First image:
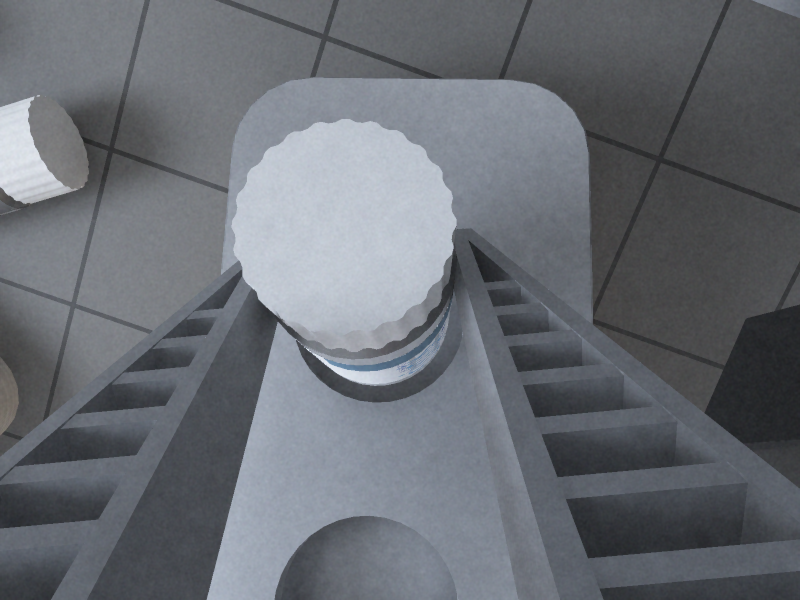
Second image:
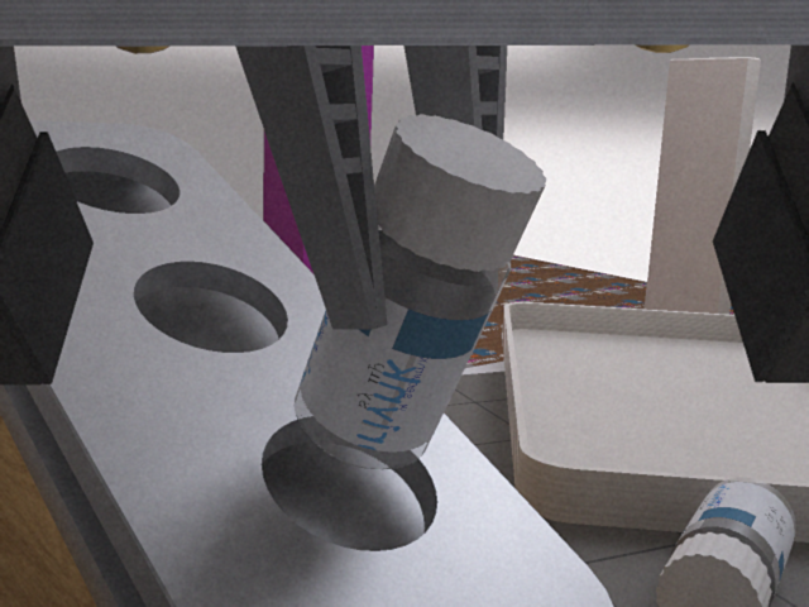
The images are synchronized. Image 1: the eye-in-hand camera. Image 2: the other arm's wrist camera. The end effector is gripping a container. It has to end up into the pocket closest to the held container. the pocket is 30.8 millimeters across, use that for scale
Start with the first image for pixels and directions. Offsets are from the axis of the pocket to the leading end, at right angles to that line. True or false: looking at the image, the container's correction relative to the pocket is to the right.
False
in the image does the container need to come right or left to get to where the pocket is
left
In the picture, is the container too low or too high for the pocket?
It's too low in the picture.
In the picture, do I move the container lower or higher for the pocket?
Move it higher in the picture.
